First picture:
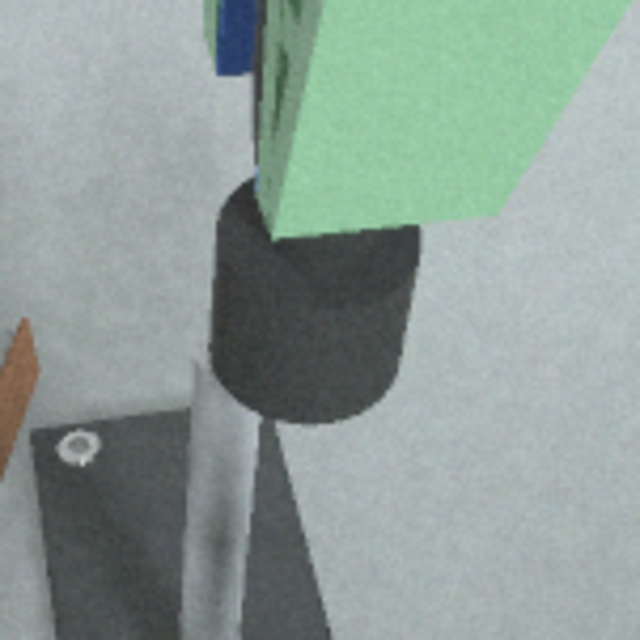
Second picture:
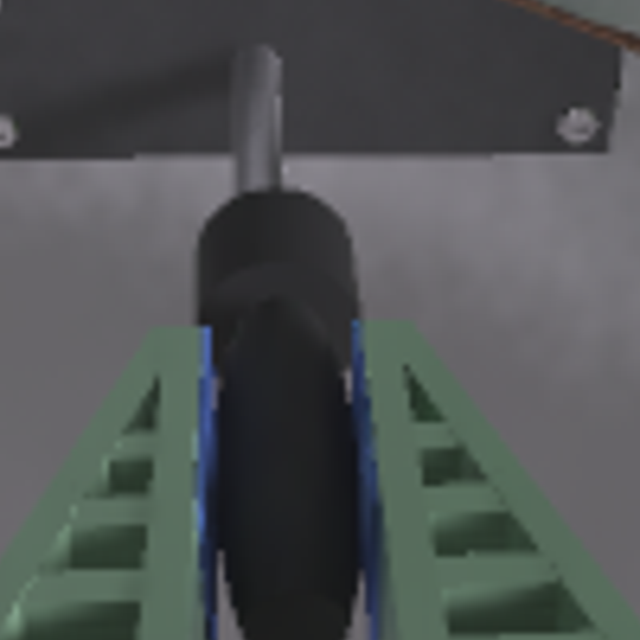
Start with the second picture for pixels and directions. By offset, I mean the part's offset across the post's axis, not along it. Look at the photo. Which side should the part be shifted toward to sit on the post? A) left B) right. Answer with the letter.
A
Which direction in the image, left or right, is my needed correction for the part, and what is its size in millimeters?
Left, 1.6 mm
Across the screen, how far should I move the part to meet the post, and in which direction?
1.6 mm to the left
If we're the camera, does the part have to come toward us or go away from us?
away from us
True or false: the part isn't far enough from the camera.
True
